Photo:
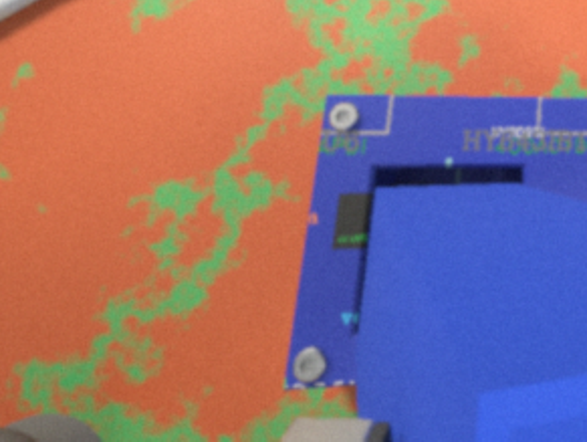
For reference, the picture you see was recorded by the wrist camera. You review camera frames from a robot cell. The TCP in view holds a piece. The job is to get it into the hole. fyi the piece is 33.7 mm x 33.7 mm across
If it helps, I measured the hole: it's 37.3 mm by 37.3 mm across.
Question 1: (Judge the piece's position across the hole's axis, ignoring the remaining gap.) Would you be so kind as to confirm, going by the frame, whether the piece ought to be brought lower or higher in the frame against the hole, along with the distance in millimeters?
Higher, 2.0 mm

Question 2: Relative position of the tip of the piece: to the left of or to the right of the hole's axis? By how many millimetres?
right, 0.3 mm

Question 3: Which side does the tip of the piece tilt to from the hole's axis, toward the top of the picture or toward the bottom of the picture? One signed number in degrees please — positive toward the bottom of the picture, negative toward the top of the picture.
1

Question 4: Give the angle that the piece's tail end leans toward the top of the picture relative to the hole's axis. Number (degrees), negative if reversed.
1

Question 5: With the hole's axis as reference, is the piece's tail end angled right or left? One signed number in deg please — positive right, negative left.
14

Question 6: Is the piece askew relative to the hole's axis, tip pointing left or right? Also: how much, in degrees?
left, 14 degrees
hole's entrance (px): (443, 246)
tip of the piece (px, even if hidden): (442, 259)

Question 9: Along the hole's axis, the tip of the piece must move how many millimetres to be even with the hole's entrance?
Can't tell exactly when looking along the axis: about 1 to 20 mm. A look from the side would help.
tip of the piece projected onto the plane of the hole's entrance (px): (444, 255)
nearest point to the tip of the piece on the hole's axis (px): (441, 249)
